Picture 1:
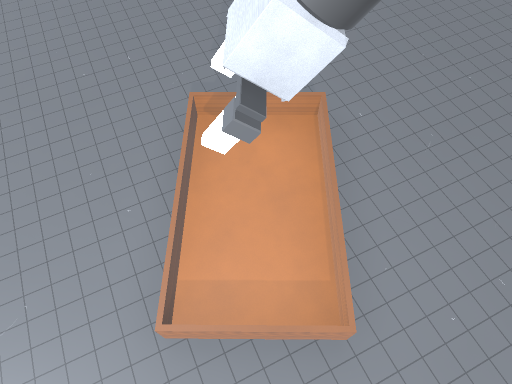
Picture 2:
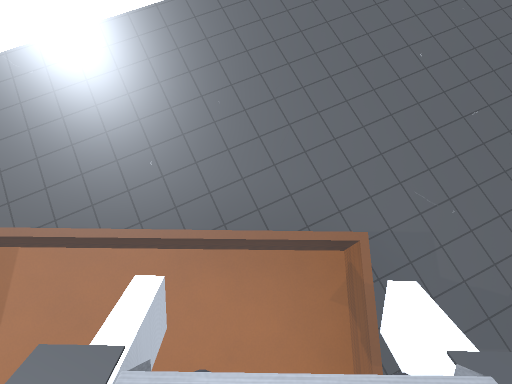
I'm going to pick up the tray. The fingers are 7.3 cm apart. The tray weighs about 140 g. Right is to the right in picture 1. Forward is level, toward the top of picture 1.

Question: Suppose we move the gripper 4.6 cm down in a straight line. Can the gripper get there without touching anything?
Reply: No
